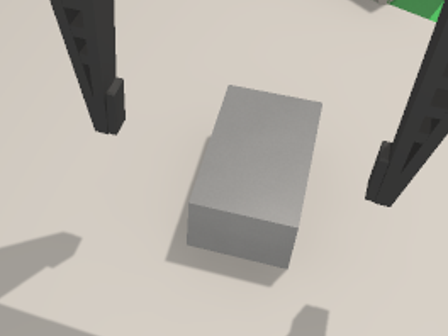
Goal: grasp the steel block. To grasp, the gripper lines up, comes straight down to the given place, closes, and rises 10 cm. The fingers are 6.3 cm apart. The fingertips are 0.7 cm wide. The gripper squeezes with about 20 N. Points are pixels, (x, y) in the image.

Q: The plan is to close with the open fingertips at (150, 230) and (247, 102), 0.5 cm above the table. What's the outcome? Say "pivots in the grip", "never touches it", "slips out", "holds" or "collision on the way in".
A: slips out
